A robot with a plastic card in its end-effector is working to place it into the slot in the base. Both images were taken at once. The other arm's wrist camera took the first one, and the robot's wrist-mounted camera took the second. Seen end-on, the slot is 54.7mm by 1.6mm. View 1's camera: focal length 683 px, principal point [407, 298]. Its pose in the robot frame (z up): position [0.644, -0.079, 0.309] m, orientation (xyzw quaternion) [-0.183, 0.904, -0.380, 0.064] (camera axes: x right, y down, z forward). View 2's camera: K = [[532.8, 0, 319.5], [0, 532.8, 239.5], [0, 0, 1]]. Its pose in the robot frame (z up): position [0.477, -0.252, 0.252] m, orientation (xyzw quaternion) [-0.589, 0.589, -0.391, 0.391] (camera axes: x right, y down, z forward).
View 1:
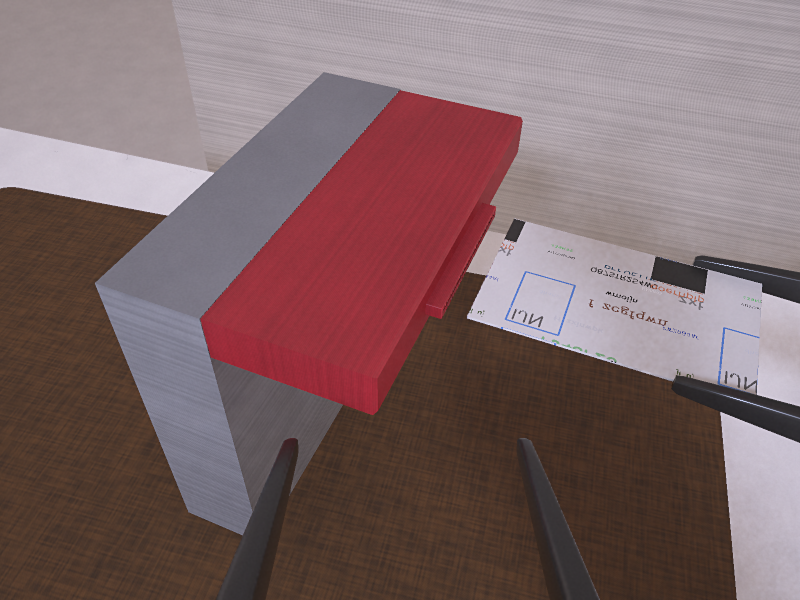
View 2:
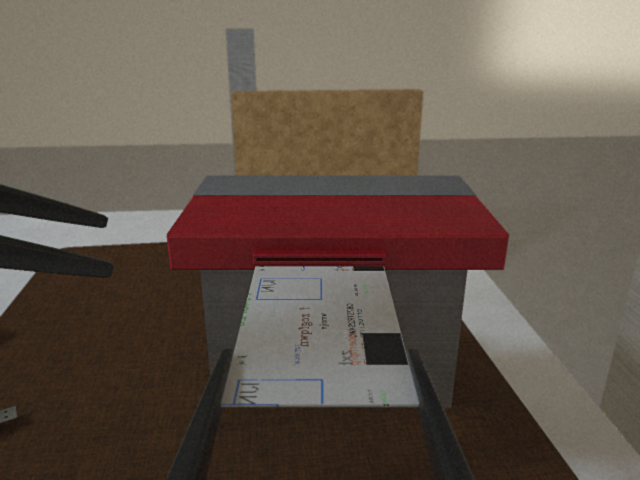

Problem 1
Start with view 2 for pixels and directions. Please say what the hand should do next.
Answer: It's lined up and straight, so slide it straight in.
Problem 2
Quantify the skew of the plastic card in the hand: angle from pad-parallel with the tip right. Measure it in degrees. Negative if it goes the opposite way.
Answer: 0
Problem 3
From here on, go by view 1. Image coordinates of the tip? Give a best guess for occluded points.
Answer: [492, 264]
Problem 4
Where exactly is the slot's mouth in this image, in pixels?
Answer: [471, 258]
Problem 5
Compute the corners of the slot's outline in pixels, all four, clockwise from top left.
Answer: [494, 213], [493, 216], [444, 311], [444, 307]
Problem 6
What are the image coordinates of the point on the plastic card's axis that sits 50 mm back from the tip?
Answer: [641, 306]
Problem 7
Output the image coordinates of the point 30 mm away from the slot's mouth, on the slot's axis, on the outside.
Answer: [557, 282]
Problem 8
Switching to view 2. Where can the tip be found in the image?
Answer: [319, 267]
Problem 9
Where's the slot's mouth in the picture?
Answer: [319, 259]
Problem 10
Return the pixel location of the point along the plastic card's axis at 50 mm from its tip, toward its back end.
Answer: [319, 332]
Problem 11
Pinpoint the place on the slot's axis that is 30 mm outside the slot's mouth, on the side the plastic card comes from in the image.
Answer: [319, 292]
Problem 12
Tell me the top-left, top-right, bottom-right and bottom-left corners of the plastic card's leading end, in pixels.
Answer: [258, 266], [380, 266], [380, 268], [258, 268]
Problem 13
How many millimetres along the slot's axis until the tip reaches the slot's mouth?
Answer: 7.5 mm
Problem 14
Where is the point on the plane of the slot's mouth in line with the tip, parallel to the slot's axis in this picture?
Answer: [319, 259]
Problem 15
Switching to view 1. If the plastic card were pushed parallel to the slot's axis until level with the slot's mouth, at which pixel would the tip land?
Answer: [471, 258]
